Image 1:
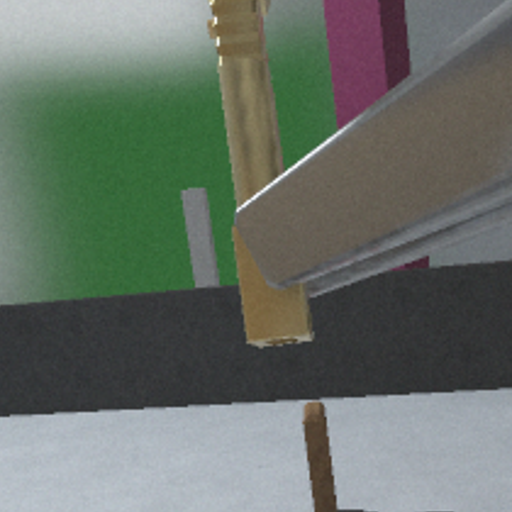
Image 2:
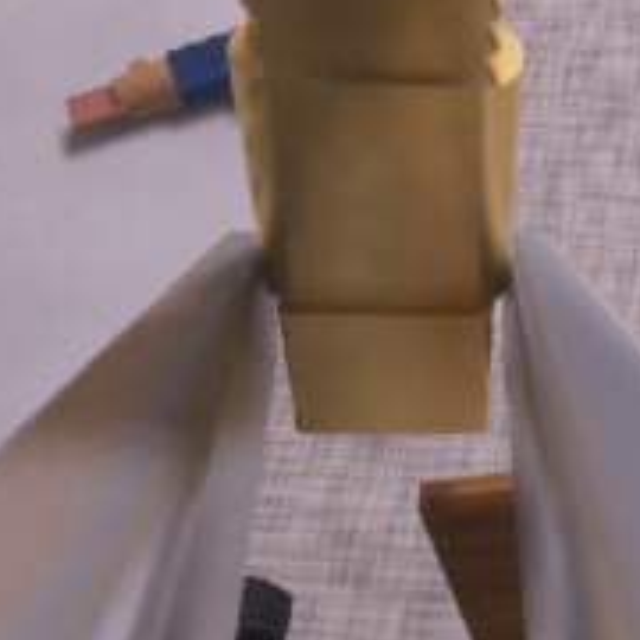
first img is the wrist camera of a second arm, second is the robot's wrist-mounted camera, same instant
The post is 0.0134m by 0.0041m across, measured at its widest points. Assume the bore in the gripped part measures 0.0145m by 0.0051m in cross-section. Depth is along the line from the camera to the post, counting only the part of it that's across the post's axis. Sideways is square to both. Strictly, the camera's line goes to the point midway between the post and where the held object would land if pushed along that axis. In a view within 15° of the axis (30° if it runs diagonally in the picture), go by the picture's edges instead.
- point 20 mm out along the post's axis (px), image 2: (441, 382)

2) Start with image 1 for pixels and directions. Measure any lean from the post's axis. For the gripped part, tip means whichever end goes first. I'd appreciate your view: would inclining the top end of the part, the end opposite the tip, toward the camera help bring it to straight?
Yes

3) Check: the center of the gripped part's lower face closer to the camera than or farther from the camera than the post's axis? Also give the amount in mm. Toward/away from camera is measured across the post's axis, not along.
closer, 6 mm

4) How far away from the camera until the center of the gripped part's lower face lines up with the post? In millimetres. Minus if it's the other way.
6
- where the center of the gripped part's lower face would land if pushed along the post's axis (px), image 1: (292, 418)
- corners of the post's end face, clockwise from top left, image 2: (425, 483), (525, 472), (525, 487), (425, 498)
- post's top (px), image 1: (313, 407)
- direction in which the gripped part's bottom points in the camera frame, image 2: [-0.09, 0.60, 0.79]

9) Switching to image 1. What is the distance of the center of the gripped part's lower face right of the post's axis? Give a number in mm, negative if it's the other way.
-4

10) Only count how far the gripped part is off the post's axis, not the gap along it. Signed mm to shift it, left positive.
-4 mm
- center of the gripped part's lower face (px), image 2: (393, 394)
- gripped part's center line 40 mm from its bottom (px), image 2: (380, 105)
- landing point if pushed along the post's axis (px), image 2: (420, 463)
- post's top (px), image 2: (475, 485)
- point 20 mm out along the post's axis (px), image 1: (299, 301)
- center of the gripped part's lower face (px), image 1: (282, 341)

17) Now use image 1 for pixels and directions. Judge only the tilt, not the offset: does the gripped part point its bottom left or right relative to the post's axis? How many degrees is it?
0 deg
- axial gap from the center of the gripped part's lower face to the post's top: 14 mm
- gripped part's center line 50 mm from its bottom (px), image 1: (244, 57)
